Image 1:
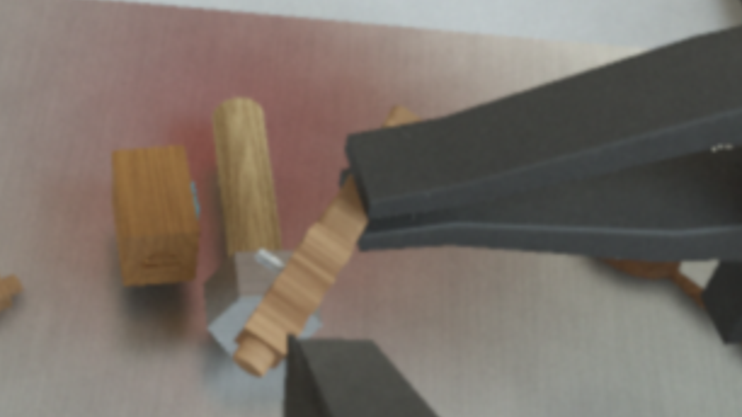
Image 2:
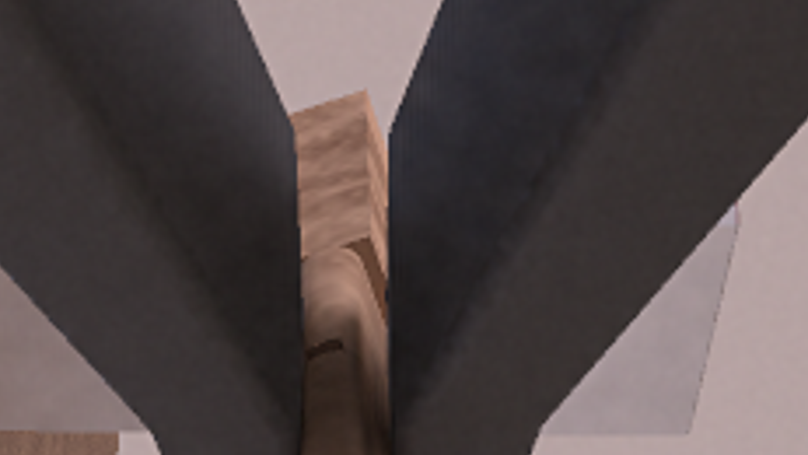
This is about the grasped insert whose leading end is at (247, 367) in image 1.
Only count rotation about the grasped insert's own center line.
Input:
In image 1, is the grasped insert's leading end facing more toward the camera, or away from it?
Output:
toward
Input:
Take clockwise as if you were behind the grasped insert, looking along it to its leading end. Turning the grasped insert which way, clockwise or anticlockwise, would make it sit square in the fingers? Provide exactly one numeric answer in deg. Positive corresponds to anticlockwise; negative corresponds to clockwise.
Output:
-18
